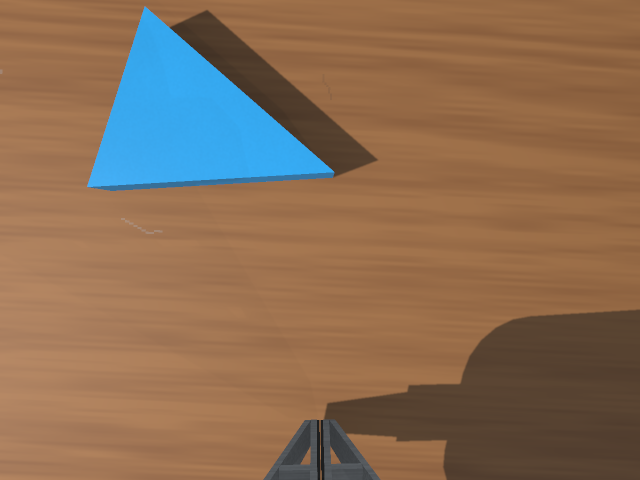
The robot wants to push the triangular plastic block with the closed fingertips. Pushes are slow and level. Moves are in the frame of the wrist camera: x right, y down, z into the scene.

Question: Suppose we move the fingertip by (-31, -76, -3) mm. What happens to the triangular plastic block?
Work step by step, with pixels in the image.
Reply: The push goes from (320, 432) to (200, 145).
In the image, it goes mostly up.
The center of mass is at (196, 128).
The push's line passes through the center of mass.
Pushing up, through the center of mass, slides it with almost no turn.
Answer: It slides along with almost no turn.
